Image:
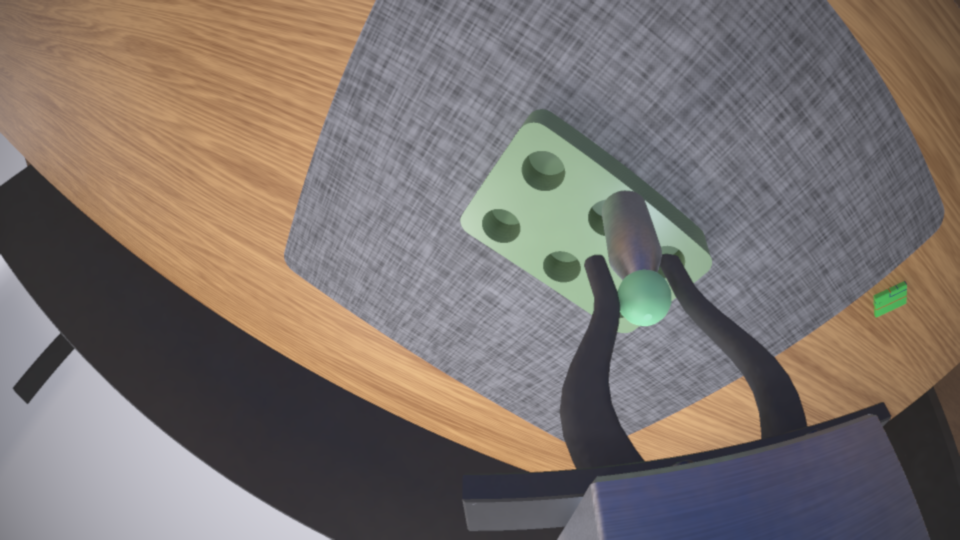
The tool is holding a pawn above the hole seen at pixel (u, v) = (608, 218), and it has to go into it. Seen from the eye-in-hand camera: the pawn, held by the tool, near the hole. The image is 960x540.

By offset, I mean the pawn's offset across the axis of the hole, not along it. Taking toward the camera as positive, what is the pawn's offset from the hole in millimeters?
14 mm
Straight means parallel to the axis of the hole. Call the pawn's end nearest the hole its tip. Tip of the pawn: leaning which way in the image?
Left
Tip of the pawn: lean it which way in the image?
Right
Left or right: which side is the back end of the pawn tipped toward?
Right
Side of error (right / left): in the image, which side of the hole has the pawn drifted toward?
Right
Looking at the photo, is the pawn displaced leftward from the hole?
No
